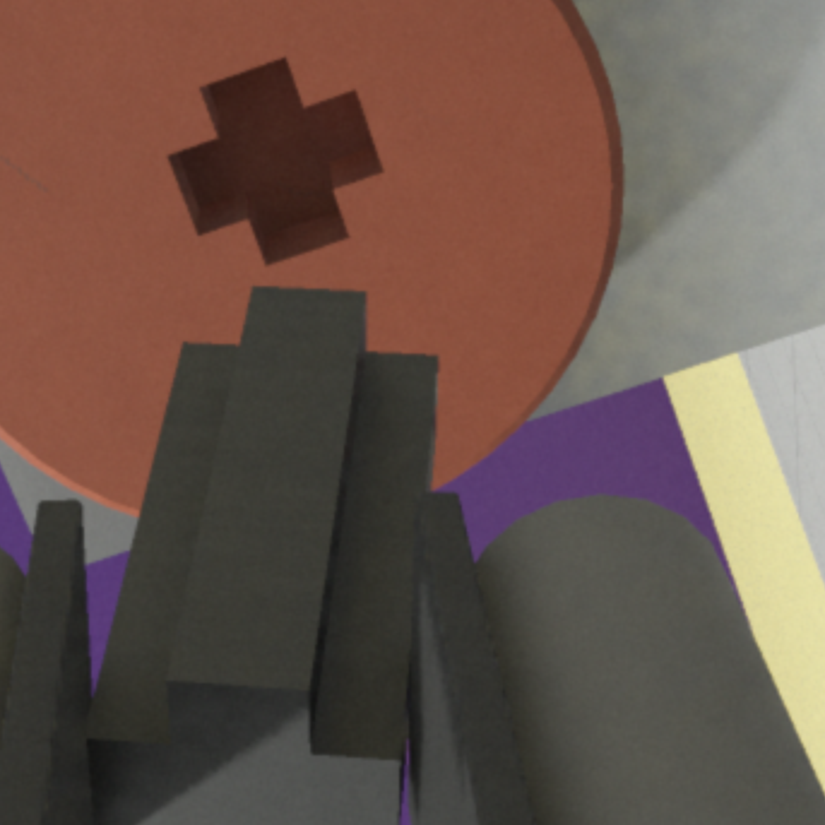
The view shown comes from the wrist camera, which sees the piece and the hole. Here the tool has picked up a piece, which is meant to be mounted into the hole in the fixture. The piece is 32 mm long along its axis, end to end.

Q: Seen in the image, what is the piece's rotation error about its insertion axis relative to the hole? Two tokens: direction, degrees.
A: clockwise 19
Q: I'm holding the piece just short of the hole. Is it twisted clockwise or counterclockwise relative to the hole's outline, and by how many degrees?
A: Clockwise, 19 degrees.
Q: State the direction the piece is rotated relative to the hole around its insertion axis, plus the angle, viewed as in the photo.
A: clockwise, 19°
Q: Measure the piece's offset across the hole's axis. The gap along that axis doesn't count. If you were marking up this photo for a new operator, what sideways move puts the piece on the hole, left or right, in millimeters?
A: Left, 0.8 mm
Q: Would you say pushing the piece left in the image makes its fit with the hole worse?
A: No
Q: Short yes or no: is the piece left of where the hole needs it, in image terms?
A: No
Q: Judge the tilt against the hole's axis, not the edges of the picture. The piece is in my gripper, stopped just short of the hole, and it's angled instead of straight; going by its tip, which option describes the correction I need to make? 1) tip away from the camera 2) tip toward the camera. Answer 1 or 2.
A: 1
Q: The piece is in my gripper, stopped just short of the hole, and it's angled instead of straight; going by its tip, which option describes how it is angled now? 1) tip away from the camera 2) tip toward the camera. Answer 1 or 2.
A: 2
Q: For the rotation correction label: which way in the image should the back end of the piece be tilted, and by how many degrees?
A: Right, 9°
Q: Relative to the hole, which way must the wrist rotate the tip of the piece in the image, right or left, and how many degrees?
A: Left, 9 degrees
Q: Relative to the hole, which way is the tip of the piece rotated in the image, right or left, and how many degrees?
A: Right, 9 degrees
